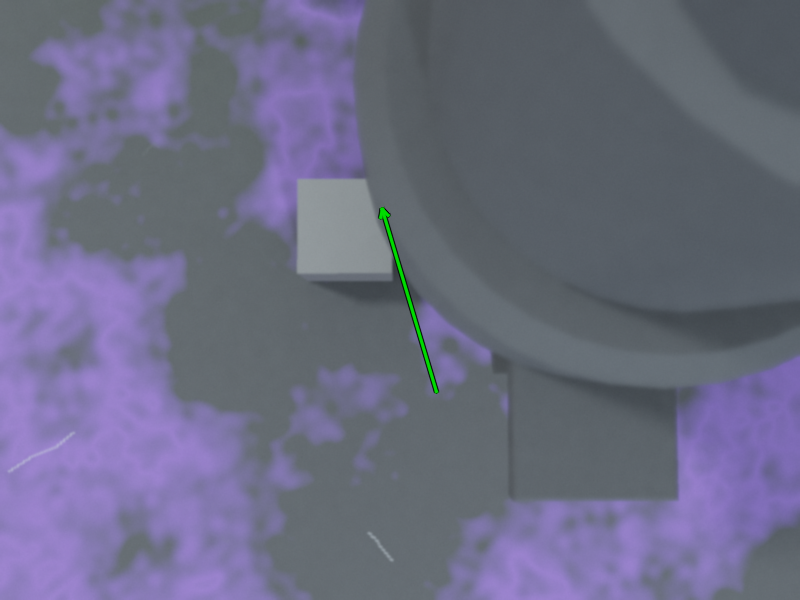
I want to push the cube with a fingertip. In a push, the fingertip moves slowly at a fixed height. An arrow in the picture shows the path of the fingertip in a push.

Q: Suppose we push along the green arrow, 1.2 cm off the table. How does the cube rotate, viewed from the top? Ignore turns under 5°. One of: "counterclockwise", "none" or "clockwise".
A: counterclockwise
